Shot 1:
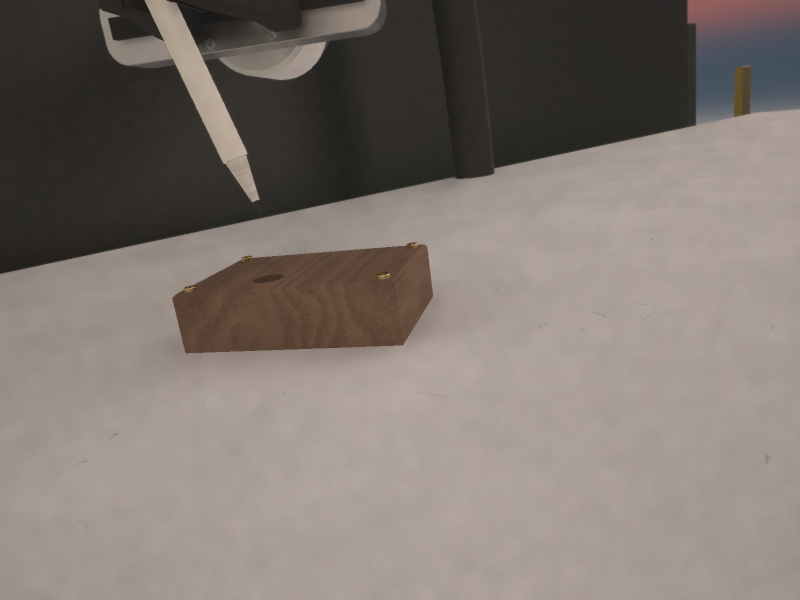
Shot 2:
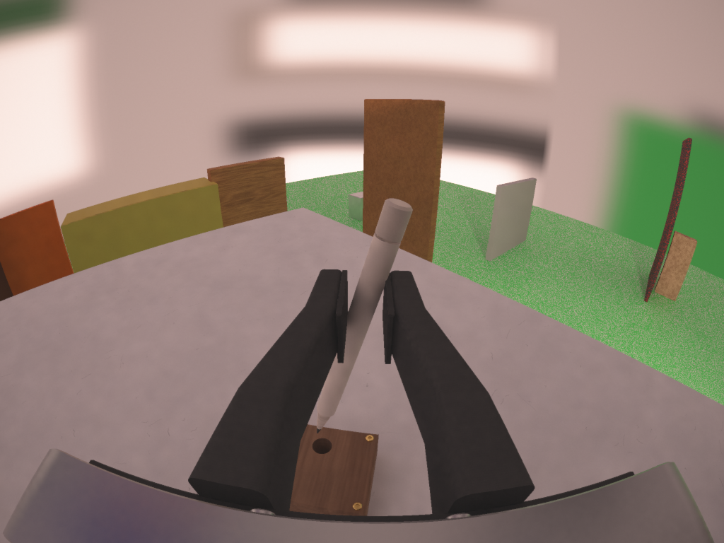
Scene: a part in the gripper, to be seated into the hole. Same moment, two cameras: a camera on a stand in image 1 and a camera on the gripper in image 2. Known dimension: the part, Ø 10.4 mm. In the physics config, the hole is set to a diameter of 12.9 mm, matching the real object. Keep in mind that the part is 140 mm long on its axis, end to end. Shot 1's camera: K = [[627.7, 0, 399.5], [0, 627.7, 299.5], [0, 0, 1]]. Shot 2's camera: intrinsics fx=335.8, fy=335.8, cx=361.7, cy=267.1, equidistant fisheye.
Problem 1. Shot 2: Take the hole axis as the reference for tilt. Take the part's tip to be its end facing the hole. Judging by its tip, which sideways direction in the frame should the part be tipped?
Right
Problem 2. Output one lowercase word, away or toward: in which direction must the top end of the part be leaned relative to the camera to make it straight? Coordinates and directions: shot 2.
away
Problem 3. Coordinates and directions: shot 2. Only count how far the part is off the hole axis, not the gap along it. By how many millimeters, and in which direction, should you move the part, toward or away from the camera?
6.5 mm away from the camera
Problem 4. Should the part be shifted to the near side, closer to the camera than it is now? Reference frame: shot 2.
No
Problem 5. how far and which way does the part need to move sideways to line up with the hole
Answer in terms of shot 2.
1.7 mm right
